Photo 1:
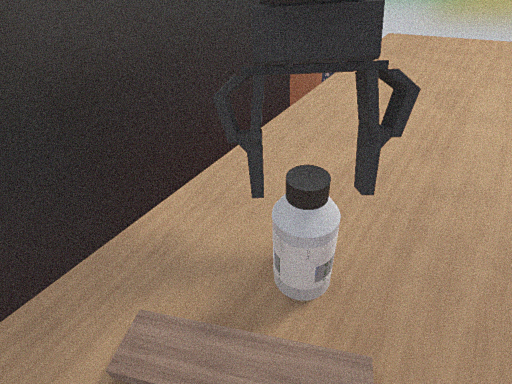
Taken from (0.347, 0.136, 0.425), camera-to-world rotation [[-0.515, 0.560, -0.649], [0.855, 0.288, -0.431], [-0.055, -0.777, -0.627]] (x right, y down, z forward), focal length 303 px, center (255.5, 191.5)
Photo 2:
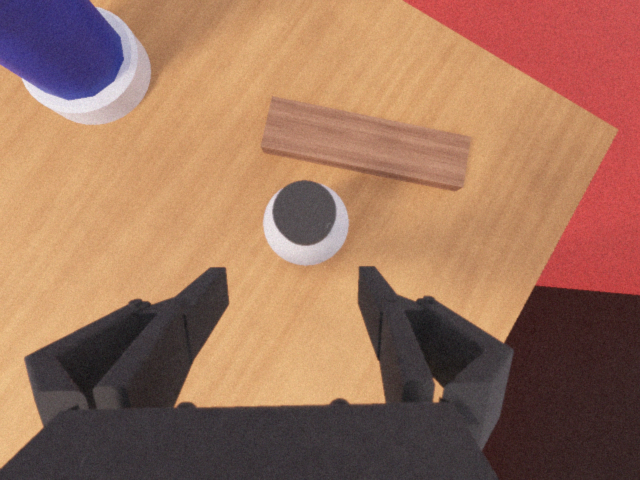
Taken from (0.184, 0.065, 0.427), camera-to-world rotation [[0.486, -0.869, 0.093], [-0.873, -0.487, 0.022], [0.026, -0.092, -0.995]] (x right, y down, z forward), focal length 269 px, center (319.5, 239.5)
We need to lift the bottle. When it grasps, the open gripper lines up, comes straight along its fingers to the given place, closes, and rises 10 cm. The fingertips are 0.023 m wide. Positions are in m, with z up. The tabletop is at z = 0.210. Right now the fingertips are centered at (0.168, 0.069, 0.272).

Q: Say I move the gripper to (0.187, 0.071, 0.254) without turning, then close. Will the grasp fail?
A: No.
